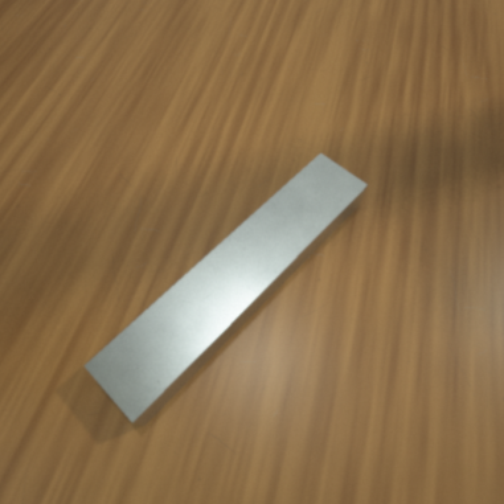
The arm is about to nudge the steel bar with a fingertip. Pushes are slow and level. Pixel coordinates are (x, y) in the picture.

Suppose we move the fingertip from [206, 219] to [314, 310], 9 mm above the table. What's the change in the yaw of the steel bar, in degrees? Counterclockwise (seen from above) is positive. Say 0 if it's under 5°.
-38
